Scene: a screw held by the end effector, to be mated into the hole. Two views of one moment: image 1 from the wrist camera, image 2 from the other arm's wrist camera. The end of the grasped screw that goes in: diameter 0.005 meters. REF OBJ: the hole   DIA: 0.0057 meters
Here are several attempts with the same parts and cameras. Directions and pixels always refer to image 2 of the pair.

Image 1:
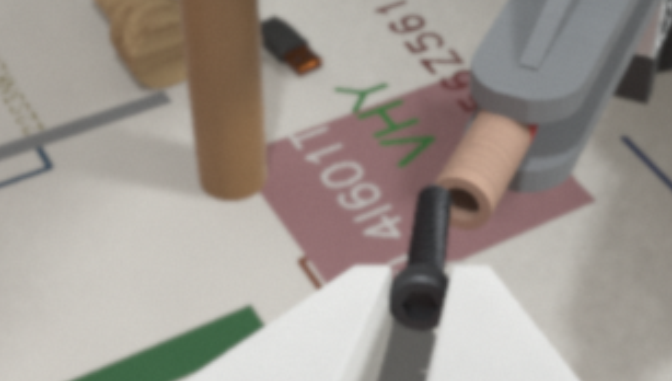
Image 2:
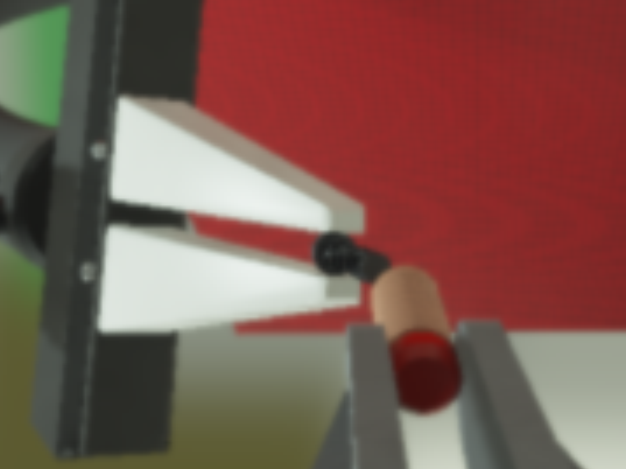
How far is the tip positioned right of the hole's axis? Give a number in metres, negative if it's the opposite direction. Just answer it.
-0.0031

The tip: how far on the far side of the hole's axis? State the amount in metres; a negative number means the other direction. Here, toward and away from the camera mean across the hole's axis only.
-0.0029

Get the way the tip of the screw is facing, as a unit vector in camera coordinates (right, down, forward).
[0.20, -0.10, -0.97]

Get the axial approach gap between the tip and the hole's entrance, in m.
0.0048 m

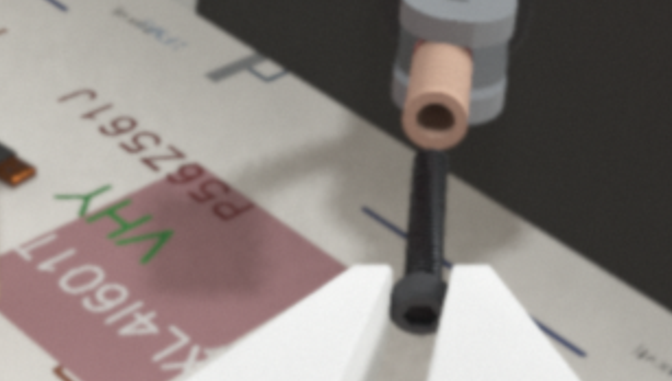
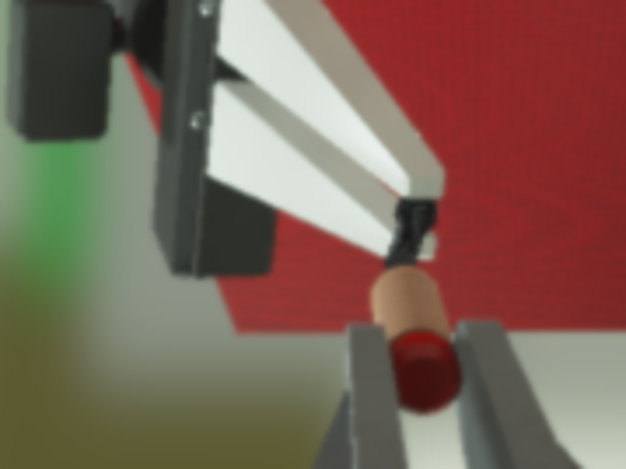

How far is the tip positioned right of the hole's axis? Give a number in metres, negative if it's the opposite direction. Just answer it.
0.0002

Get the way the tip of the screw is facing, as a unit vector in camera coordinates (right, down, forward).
[-0.20, 0.16, -0.97]

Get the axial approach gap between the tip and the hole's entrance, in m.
0.0116 m

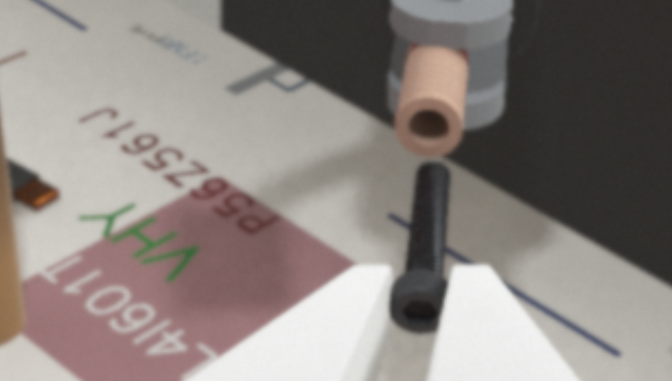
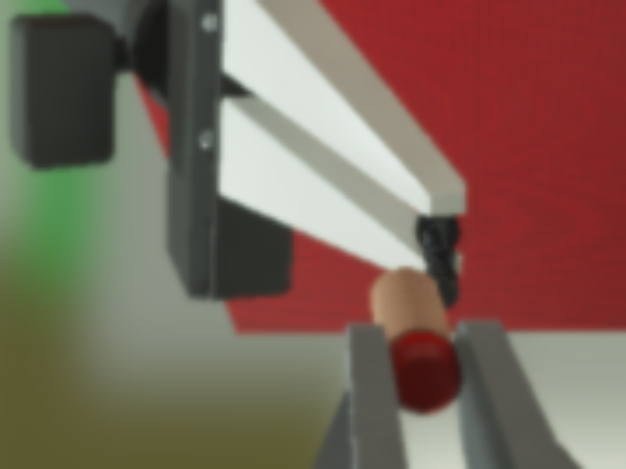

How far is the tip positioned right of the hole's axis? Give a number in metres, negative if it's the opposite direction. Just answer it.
0.0052

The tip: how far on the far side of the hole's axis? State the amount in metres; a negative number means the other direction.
0.0024

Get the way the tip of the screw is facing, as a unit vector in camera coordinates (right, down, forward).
[-0.10, 0.18, -0.98]

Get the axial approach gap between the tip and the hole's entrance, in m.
0.0029 m

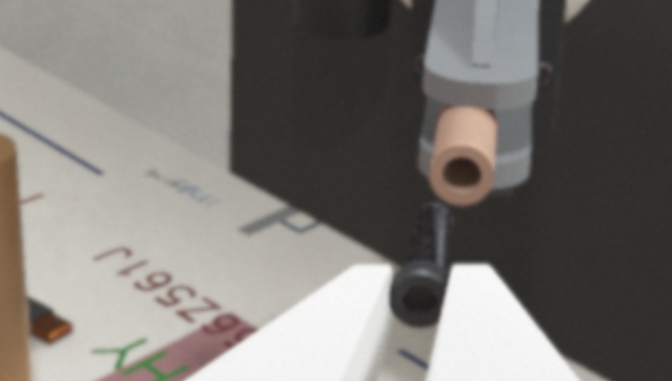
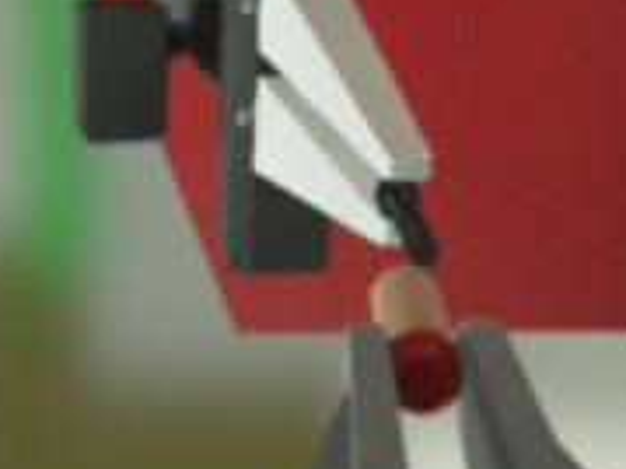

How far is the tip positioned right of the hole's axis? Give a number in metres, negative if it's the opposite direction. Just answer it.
0.0043

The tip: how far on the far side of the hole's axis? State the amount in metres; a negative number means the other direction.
-0.0023

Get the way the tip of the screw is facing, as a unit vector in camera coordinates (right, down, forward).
[0.06, 0.19, -0.98]

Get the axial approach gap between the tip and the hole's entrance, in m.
0.0079 m
